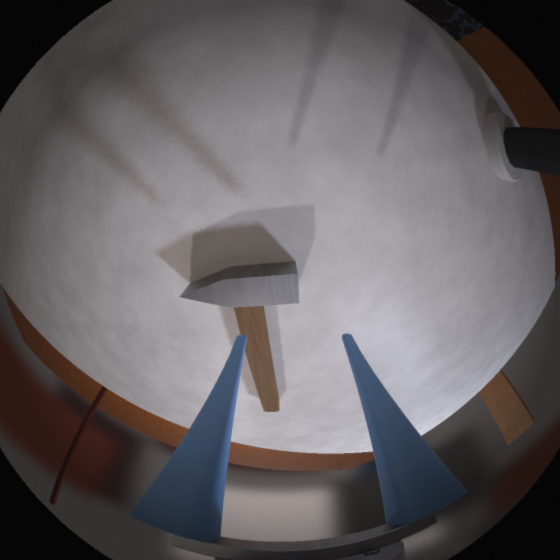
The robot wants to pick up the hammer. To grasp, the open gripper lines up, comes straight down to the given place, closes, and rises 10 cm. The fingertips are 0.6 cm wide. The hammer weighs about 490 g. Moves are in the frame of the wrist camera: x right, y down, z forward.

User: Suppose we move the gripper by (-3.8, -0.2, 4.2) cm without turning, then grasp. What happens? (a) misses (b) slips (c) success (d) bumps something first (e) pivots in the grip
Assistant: a

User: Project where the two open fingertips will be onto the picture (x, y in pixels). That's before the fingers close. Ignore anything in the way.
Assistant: (212, 320) and (283, 322)

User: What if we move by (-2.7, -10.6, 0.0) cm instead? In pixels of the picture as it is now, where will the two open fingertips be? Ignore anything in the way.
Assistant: (211, 183) and (301, 180)

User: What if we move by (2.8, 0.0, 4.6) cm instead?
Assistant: (287, 323) and (356, 321)
